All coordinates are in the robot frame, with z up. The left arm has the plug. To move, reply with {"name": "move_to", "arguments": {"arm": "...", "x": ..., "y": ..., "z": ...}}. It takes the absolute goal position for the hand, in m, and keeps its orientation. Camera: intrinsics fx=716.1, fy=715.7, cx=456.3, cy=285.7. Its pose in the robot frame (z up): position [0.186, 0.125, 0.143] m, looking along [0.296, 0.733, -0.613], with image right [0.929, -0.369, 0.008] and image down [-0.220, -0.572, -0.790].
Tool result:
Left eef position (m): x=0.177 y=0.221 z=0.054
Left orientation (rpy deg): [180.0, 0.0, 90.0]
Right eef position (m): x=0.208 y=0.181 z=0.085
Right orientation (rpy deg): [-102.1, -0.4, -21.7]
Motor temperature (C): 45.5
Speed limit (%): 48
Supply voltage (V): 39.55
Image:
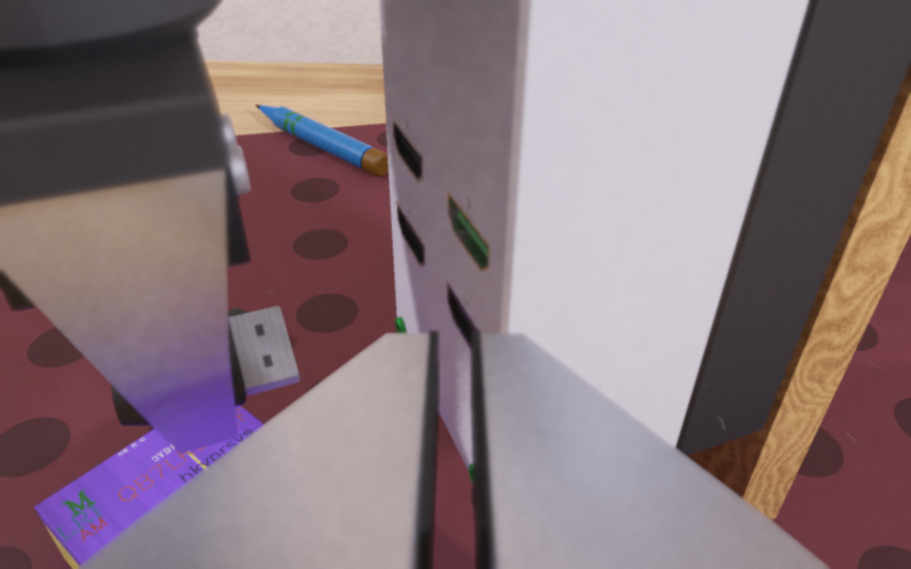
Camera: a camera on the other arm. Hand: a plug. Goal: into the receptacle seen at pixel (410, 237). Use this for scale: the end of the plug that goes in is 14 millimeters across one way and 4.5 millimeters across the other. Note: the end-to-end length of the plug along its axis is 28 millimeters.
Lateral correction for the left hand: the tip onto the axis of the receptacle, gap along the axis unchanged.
{"name": "move_to", "arguments": {"arm": "left", "x": 0.177, "y": 0.230, "z": 0.065}}
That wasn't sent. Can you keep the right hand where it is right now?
{"name": "move_to", "arguments": {"arm": "right", "x": 0.208, "y": 0.181, "z": 0.085}}
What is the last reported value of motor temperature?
45.5 C
